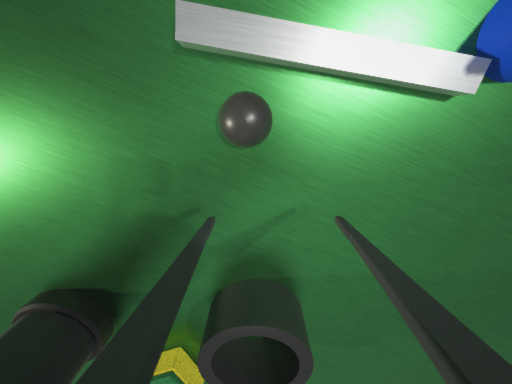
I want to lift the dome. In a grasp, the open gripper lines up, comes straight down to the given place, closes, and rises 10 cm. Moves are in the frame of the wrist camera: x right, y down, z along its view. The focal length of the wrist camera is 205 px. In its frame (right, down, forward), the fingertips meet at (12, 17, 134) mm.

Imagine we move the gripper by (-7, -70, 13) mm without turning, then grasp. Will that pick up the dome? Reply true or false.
true
